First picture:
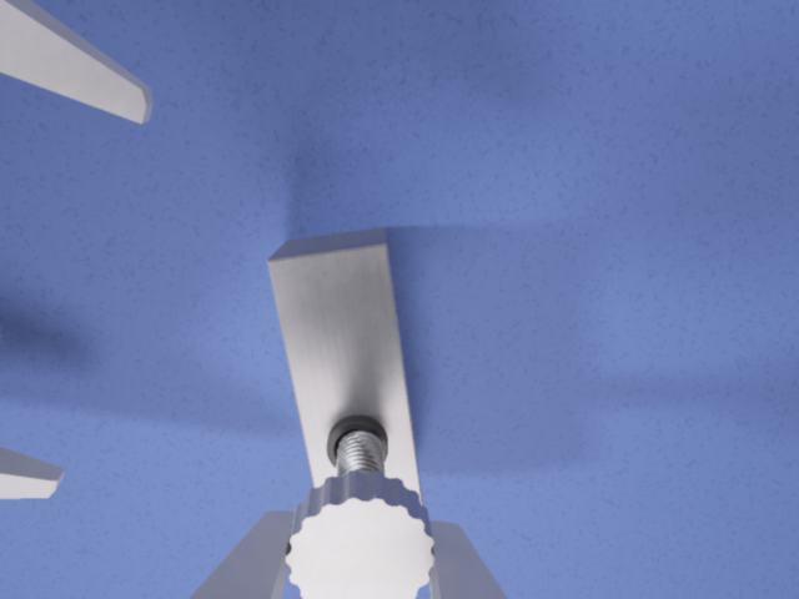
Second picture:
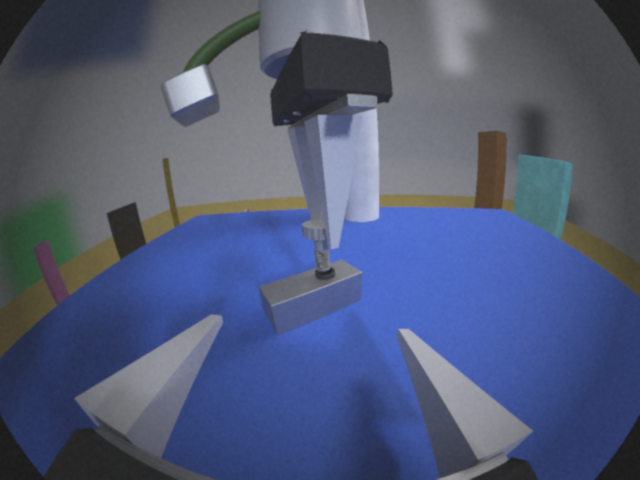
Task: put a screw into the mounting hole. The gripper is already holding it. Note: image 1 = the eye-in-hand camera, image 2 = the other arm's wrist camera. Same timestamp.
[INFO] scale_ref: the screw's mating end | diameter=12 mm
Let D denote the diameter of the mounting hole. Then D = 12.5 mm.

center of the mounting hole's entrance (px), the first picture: (357, 450)
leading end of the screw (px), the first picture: (360, 449)
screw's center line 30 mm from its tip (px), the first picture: (361, 533)
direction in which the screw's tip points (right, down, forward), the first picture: [-0.06, -0.31, 0.95]
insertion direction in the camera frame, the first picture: [-0.02, -0.28, 0.96]
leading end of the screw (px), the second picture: (322, 268)
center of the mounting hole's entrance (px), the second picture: (325, 270)
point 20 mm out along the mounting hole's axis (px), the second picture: (323, 248)
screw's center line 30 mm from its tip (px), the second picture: (321, 232)
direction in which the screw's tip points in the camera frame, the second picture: [0.04, 0.94, 0.33]
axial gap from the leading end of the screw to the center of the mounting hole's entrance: 2 mm
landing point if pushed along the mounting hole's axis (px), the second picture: (322, 270)
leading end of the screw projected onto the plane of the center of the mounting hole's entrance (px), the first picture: (360, 445)
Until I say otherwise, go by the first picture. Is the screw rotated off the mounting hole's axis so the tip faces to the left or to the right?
left
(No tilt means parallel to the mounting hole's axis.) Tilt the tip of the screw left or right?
Right
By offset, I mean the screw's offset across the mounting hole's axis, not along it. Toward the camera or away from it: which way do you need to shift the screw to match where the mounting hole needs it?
Away
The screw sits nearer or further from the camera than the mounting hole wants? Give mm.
Nearer, 2 mm.
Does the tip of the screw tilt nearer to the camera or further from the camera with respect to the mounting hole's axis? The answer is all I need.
nearer
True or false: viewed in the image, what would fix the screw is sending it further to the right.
False
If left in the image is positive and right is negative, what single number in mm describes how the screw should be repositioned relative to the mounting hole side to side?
+1 mm
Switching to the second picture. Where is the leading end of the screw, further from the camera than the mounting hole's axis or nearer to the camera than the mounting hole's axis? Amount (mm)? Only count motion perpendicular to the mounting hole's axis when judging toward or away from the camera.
0 mm
